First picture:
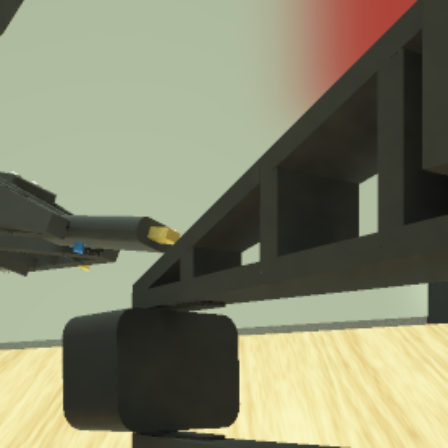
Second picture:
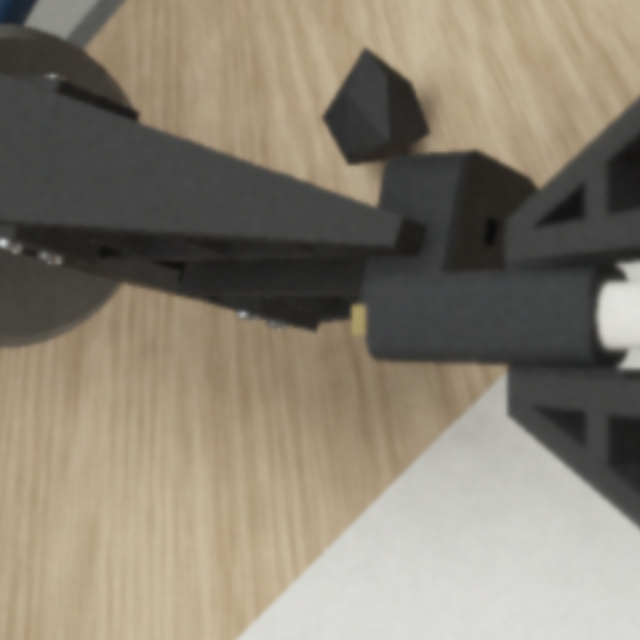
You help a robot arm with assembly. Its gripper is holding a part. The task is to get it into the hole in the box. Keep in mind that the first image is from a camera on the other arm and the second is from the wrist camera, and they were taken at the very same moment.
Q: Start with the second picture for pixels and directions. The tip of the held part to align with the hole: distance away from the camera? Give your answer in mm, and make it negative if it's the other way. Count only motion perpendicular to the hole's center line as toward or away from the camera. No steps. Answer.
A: 31.0
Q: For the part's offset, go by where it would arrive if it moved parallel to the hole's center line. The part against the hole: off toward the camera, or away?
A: toward the camera
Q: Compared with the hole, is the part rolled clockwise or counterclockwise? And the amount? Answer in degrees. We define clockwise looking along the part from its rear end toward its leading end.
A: 13 degrees counterclockwise
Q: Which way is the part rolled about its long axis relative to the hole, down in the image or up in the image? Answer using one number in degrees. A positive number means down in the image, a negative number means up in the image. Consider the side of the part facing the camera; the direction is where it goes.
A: 13
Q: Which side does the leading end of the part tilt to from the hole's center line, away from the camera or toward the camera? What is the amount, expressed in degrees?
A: 12 degrees away
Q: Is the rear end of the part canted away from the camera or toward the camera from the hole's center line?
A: Toward
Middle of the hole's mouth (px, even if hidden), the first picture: [109, 365]
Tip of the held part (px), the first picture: [173, 235]
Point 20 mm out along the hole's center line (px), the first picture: [48, 369]
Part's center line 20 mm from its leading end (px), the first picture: [113, 233]
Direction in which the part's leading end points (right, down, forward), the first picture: [0.62, 0.18, -0.77]
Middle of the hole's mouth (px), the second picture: [491, 231]
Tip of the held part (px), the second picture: [359, 320]
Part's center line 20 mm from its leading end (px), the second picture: [456, 318]
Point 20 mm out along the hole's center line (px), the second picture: [604, 230]
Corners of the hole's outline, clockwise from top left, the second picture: [488, 216], [499, 221], [494, 247], [484, 242]
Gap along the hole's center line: 3.0 mm
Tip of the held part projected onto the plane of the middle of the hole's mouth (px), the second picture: [343, 319]
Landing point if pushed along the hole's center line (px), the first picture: [183, 233]
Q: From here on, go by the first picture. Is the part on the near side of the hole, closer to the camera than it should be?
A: No
